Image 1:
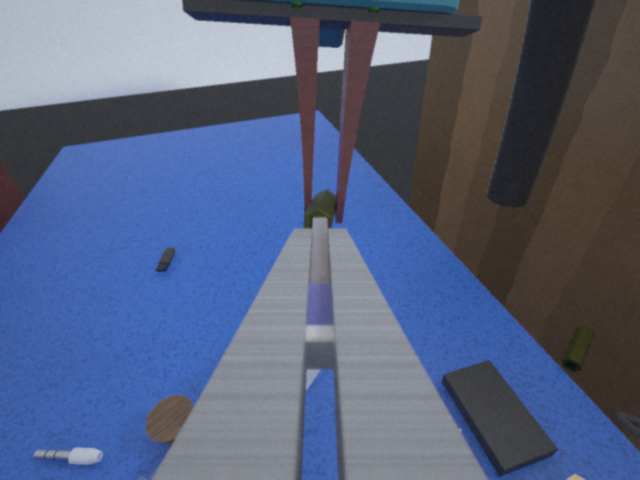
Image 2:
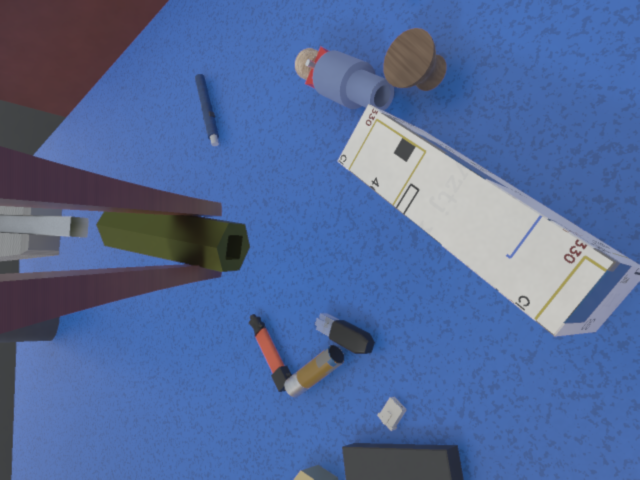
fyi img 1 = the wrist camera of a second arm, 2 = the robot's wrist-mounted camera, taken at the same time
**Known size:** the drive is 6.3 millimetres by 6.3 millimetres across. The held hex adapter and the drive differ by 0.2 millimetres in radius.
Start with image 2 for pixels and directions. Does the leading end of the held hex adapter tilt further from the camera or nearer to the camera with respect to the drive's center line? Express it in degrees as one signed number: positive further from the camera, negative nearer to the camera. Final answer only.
-2.1
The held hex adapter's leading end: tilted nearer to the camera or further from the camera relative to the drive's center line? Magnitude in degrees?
nearer, 2.1°
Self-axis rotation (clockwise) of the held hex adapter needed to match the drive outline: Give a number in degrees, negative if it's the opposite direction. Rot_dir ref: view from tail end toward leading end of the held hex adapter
2.7
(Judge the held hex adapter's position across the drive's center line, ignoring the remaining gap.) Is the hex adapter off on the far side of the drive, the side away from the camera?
Yes
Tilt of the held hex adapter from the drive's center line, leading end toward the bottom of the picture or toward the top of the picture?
up
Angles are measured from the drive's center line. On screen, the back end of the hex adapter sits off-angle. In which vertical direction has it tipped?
Down
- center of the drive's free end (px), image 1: (319, 224)
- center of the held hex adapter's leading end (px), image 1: (317, 223)
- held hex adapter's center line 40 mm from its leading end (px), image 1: (325, 203)
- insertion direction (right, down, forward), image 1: [0.00, 0.38, -0.93]
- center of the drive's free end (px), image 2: (79, 227)
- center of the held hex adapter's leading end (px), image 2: (115, 224)
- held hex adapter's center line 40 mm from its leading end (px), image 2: (217, 244)
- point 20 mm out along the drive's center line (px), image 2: (122, 228)
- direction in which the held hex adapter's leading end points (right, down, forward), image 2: [-0.89, -0.15, 0.44]
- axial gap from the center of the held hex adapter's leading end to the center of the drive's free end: 12.0 mm
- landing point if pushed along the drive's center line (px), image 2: (90, 224)
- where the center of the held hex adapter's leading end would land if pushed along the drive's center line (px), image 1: (317, 232)
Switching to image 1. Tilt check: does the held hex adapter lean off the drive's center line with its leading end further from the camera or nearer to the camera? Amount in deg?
nearer, 2.3°
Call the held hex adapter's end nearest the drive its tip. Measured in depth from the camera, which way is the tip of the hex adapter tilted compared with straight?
Toward the camera
